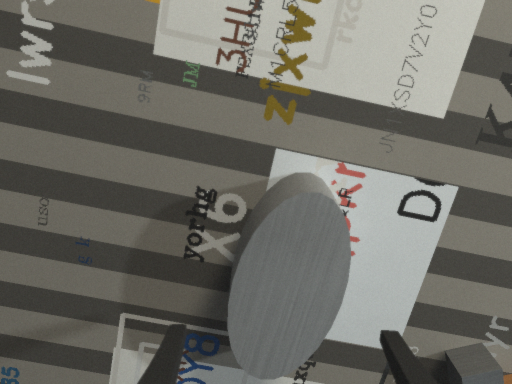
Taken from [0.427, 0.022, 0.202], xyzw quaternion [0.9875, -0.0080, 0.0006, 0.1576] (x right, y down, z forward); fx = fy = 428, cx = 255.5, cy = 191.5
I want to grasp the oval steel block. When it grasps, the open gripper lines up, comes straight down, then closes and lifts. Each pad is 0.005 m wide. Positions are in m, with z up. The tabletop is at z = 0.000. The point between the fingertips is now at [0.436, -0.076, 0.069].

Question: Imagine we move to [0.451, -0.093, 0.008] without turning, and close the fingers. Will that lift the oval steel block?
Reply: No

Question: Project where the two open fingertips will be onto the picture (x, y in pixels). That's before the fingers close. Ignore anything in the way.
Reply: [236, 284] and [374, 288]

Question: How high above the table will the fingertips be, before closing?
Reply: 0.008 m

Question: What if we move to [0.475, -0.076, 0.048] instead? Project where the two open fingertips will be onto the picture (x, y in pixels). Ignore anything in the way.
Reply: [288, 296] and [459, 301]

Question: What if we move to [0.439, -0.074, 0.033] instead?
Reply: [206, 275] and [364, 280]

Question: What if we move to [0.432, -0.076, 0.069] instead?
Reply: [176, 329] and [369, 334]

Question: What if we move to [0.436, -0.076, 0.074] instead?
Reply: [184, 337] and [383, 343]
